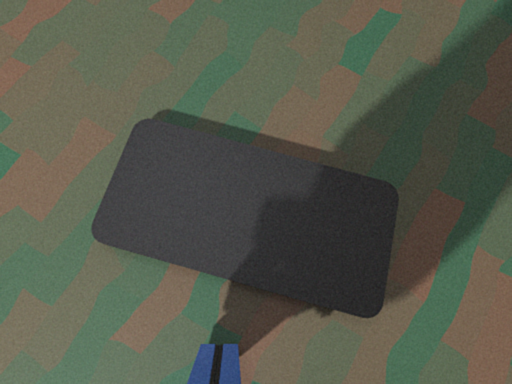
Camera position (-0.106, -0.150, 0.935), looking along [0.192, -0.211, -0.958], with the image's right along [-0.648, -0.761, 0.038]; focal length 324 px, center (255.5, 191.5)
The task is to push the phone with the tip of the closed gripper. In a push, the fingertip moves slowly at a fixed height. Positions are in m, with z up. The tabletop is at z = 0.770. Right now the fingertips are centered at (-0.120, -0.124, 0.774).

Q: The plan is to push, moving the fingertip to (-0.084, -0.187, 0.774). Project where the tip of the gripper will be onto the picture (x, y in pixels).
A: (272, 206)

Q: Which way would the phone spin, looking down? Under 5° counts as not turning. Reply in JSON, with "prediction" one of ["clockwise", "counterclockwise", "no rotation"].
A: {"prediction": "counterclockwise"}
